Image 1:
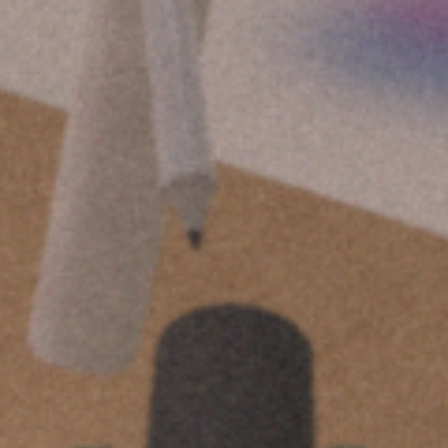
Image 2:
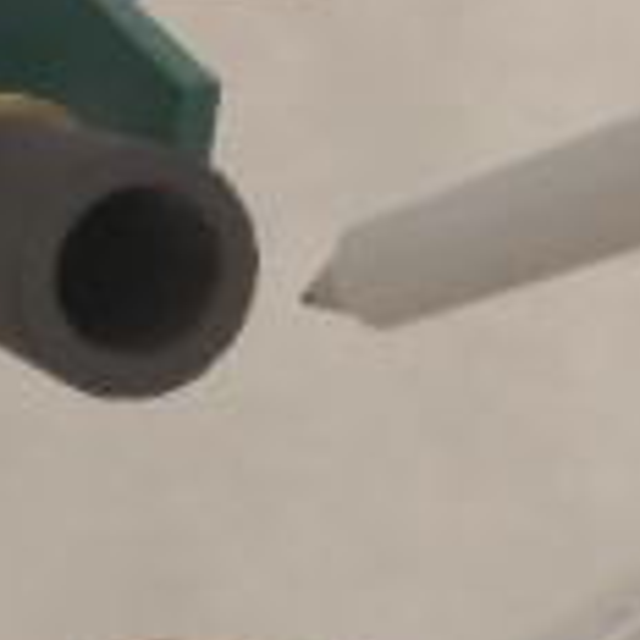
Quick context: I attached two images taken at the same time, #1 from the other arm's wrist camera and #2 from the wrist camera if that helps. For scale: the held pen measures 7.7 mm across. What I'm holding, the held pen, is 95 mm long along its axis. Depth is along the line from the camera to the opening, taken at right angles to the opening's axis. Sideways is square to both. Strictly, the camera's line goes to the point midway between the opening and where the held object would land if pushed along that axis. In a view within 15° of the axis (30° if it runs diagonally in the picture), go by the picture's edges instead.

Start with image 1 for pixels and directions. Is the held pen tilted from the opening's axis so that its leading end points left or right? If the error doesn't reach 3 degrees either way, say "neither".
Right
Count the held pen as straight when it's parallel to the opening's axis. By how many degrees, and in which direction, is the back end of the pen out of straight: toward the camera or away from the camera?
18°, toward the camera
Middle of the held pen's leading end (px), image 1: (196, 248)
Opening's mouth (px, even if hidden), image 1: (234, 354)
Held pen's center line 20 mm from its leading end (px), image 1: (181, 126)
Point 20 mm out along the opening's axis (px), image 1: (238, 242)
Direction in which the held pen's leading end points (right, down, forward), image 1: [0.10, 0.86, -0.50]
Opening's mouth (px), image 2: (140, 273)
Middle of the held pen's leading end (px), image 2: (305, 299)
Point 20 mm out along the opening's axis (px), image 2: (239, 310)
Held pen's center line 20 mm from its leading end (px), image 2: (469, 241)
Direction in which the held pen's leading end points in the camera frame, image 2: [-0.62, 0.31, 0.72]
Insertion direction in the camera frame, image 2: [-0.52, 0.01, 0.86]
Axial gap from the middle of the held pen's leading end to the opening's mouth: 18.3 mm
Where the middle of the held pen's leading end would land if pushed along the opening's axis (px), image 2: (210, 266)
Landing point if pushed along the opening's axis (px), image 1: (188, 352)
